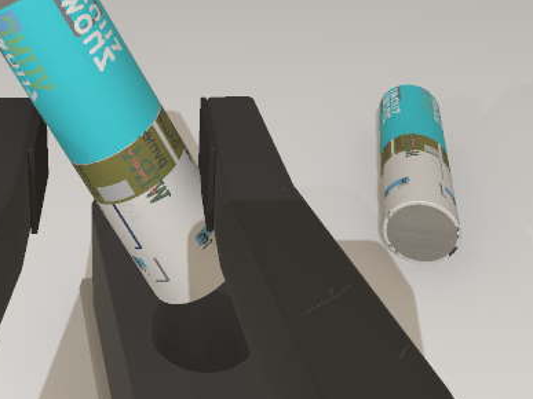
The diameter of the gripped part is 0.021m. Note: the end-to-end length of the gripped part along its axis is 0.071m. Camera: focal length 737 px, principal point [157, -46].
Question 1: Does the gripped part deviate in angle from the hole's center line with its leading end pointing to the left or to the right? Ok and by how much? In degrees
29° right
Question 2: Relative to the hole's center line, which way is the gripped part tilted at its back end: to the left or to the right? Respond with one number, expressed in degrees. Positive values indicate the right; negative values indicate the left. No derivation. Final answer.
-29
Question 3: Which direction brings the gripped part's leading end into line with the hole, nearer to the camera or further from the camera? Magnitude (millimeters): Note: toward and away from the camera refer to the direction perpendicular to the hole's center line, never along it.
4.1 mm nearer
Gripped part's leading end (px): [197, 264]
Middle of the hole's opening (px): [203, 327]
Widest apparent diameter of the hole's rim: 109 px
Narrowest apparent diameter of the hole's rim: 83 px
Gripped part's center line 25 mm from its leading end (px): [140, 171]
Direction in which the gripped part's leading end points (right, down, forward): [0.48, 0.85, 0.23]
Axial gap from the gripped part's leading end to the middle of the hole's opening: 12.4 mm
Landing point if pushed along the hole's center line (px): [196, 312]
